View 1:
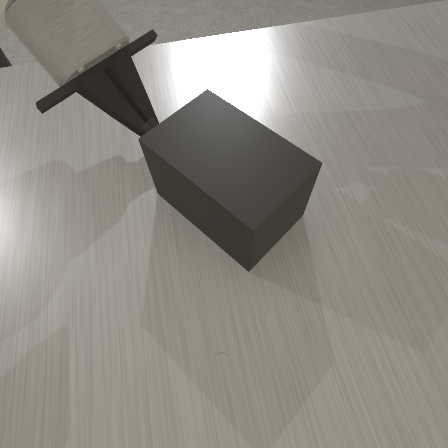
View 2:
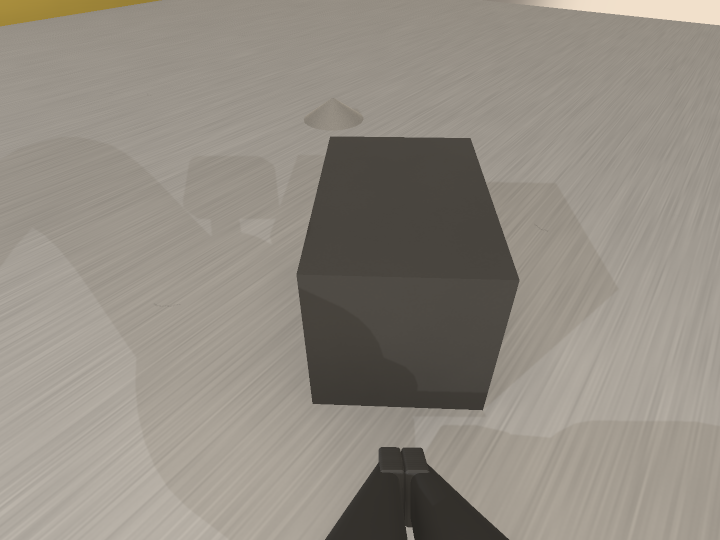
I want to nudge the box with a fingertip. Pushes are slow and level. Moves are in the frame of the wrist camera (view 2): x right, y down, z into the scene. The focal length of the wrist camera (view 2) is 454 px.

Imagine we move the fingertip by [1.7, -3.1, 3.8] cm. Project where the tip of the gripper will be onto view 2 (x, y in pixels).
[436, 343]

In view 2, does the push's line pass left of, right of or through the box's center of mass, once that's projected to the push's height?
Right of it

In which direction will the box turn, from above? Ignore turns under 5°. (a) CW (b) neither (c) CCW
c

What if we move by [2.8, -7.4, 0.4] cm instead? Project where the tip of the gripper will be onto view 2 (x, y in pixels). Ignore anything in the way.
[493, 218]

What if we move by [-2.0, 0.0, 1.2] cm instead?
[335, 454]
